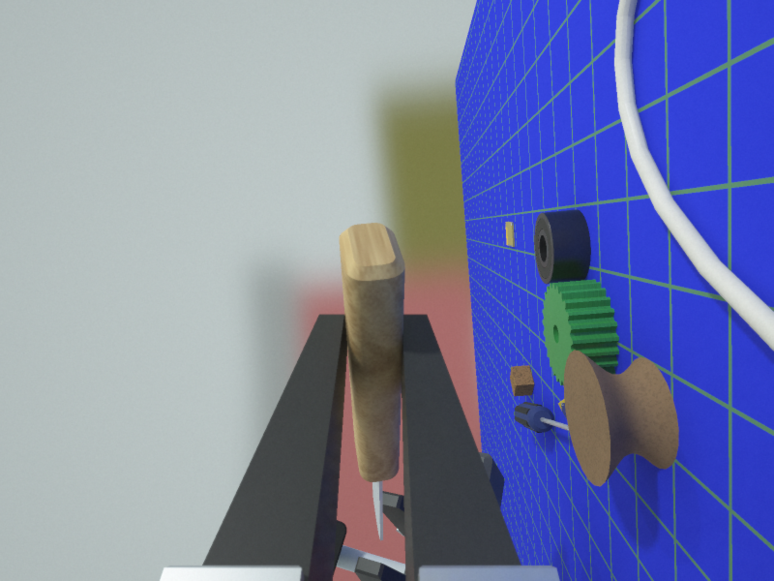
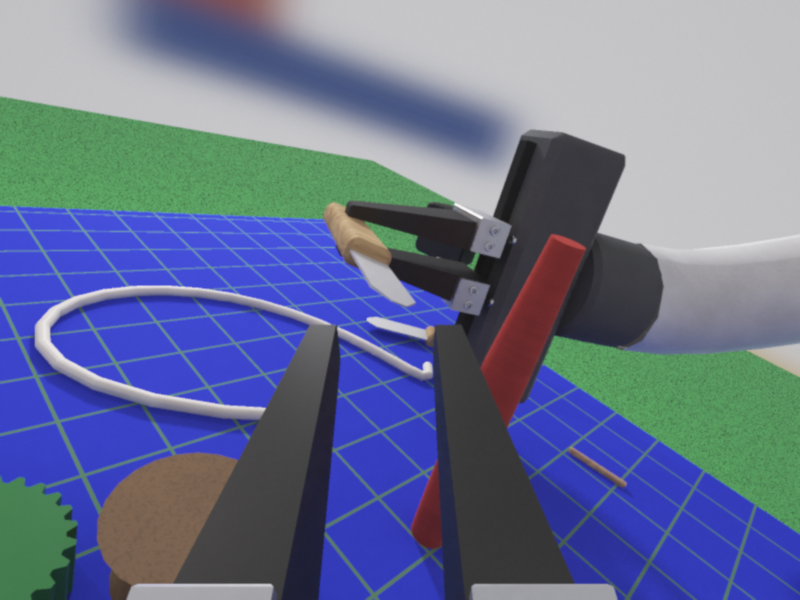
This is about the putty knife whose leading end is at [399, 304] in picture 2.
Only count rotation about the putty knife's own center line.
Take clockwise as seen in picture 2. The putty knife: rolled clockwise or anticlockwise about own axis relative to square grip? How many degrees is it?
10 degrees clockwise

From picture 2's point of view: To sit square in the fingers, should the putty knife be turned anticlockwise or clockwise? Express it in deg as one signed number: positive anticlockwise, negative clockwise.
10

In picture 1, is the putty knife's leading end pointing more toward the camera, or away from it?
Away
